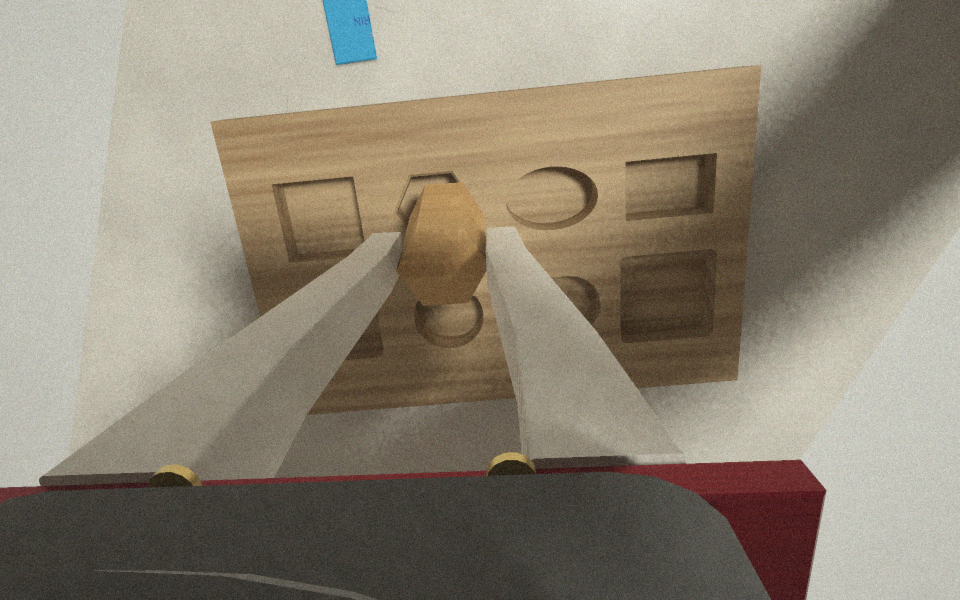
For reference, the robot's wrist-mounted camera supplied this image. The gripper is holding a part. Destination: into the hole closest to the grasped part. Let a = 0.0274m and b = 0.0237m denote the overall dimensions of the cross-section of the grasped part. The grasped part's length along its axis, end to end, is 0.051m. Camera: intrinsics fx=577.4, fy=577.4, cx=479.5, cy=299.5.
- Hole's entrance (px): (435, 210)
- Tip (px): (446, 214)
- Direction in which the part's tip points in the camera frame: [-0.03, -0.44, 0.90]
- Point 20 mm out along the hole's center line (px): (430, 222)
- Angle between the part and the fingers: 6 deg
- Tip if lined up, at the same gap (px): (431, 219)
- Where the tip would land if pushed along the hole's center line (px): (448, 205)

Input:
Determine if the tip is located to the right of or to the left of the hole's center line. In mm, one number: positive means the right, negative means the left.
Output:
5.5

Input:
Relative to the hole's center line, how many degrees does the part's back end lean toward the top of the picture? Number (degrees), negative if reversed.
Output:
-4

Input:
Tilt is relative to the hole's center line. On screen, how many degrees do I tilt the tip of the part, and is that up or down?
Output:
4°, down

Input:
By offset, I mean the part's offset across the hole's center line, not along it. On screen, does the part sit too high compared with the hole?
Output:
Yes

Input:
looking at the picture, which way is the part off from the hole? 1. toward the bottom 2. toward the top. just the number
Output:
2

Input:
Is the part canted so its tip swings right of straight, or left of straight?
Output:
Left

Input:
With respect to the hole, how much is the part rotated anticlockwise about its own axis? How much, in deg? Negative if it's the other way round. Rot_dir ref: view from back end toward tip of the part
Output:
-2

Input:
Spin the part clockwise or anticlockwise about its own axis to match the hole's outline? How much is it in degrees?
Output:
2 deg anticlockwise
